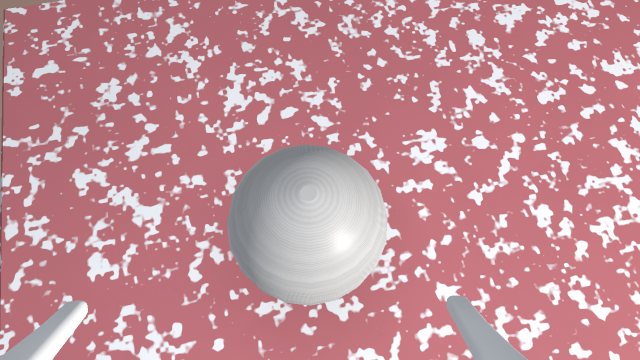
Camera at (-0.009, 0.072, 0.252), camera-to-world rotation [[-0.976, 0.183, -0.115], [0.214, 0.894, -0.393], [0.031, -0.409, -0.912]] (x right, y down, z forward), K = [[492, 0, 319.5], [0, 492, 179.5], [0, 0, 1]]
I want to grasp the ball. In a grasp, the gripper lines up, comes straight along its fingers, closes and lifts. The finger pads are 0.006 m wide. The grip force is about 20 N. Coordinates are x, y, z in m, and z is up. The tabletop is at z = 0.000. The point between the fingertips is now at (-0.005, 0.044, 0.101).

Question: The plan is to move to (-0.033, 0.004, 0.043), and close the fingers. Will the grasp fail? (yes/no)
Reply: no
